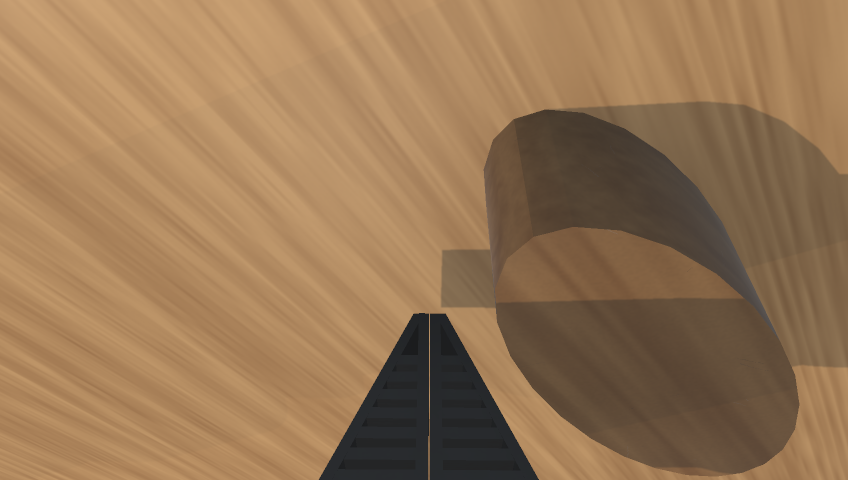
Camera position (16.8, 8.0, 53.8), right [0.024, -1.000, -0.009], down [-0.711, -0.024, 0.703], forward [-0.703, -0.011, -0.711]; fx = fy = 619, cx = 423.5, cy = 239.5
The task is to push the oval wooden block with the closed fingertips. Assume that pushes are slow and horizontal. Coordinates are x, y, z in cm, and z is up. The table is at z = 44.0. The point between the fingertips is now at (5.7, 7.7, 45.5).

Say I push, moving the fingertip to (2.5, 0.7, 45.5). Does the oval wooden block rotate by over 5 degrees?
Yes.
